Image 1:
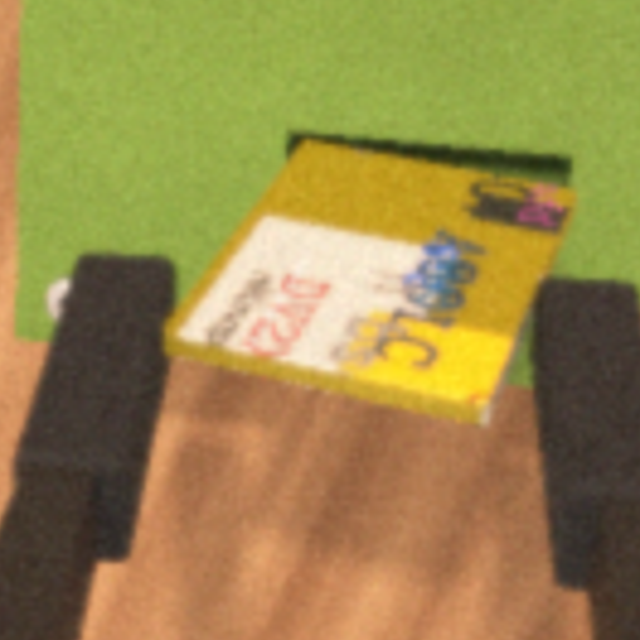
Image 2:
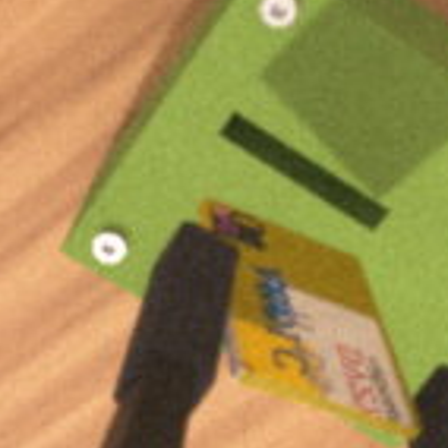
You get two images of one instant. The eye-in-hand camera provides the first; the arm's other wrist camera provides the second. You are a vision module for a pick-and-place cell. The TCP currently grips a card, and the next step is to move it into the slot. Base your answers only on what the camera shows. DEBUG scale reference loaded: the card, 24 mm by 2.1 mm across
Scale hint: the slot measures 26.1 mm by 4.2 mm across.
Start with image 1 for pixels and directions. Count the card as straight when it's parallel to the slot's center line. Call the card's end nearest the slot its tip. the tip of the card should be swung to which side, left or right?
left
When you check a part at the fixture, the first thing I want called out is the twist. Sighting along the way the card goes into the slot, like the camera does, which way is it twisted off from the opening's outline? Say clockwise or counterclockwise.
counterclockwise
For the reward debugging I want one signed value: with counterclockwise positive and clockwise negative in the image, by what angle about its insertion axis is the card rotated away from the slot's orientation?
3°
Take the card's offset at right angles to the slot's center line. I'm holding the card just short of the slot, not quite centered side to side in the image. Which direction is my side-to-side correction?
Leftward.
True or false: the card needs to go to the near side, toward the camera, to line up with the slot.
False
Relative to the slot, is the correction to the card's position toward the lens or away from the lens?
Away from the lens
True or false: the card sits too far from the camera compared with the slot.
False
